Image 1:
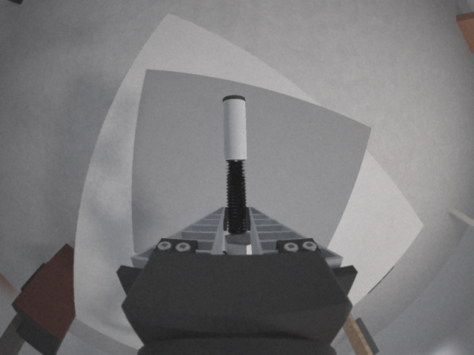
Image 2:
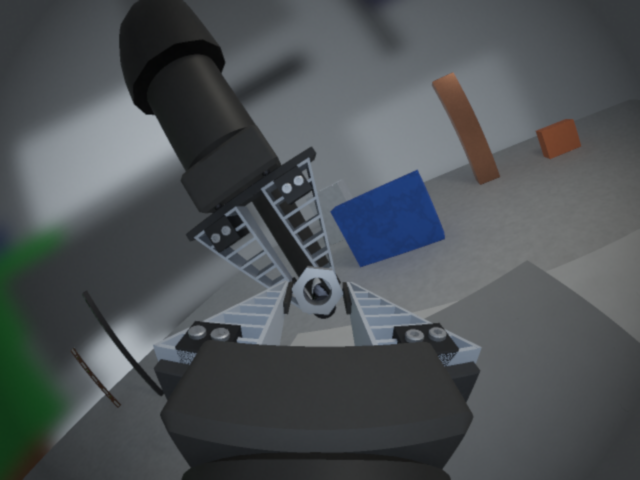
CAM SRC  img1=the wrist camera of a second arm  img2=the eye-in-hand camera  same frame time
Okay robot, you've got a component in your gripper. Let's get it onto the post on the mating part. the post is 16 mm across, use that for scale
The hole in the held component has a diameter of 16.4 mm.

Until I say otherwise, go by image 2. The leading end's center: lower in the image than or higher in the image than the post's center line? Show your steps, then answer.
Leading end at [317, 287], post at [323, 307]
Gap along the axis ≈ 0.1 mm
Pushed straight on, it lands at [317, 287]
Its miss has a component of 19.7 px up in the image
Scale that way ≈ 1.57 px/mm
Offset = 19.7 / 1.57 = 12.5 mm
Final answer: higher
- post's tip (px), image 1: [237, 231]
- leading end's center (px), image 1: [242, 237]
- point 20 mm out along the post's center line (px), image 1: [237, 253]
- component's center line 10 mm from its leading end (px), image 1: [242, 249]
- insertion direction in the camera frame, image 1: [-0.03, -1.00, -0.08]
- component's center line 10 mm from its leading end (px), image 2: [317, 290]
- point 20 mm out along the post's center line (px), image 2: [324, 316]
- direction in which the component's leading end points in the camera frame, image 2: [-0.01, 0.02, 1.00]
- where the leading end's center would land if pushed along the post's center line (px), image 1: [242, 237]

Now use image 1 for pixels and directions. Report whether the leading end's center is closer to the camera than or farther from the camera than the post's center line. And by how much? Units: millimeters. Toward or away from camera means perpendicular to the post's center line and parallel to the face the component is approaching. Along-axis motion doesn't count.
closer, 12.6 mm

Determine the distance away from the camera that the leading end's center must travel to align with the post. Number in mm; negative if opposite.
12.6
